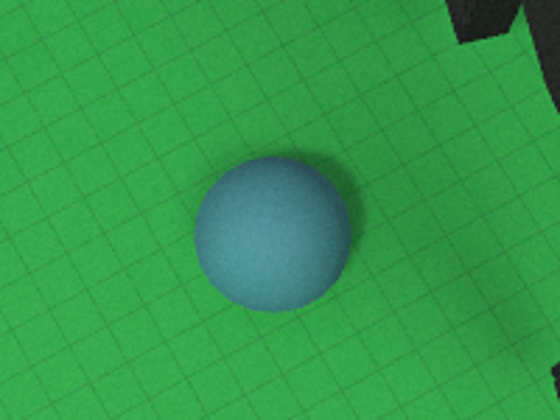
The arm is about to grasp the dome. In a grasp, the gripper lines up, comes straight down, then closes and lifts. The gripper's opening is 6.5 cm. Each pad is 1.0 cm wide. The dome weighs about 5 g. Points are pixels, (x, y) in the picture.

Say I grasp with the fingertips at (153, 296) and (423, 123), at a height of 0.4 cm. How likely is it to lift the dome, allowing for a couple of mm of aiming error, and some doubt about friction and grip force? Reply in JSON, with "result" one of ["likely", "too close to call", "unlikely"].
{"result": "likely"}
